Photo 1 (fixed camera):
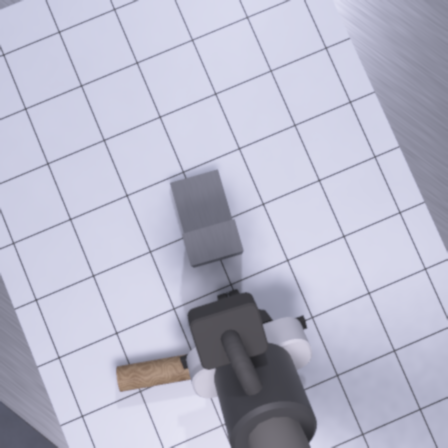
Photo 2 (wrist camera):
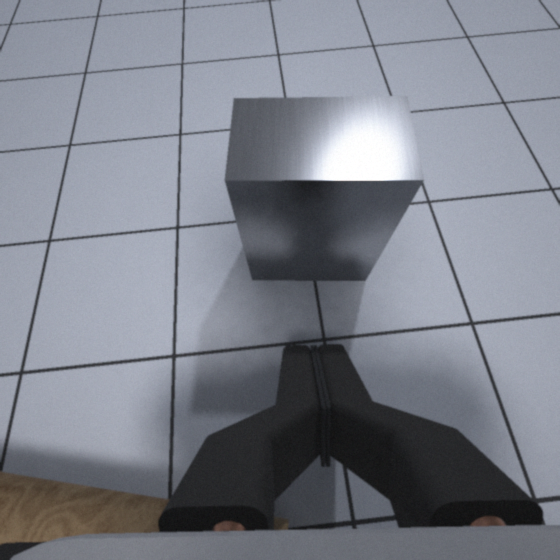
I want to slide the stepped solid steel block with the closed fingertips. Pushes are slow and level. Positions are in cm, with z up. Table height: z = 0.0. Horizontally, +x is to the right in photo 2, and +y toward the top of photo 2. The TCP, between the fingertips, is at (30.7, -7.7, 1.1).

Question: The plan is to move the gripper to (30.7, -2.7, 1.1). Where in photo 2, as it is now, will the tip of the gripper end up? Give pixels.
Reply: (307, 235)

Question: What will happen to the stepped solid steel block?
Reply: It slides along with almost no turn.
